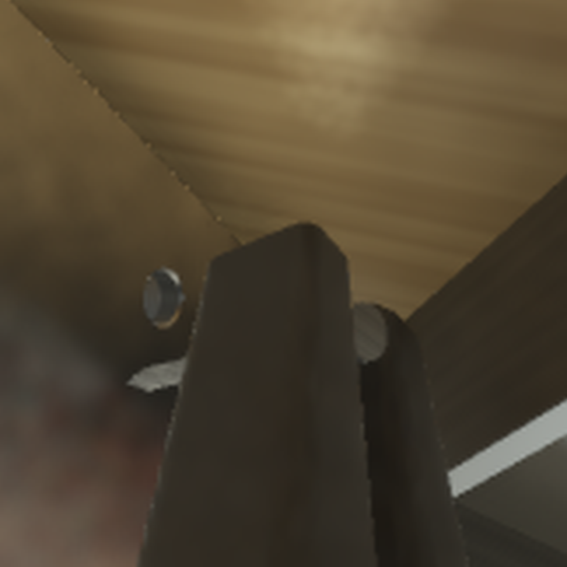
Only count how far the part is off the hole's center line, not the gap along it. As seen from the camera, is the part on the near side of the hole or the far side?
near
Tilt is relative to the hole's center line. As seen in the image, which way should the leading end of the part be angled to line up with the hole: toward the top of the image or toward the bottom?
top
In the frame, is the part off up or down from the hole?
down
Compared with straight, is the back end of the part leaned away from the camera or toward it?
Toward the camera
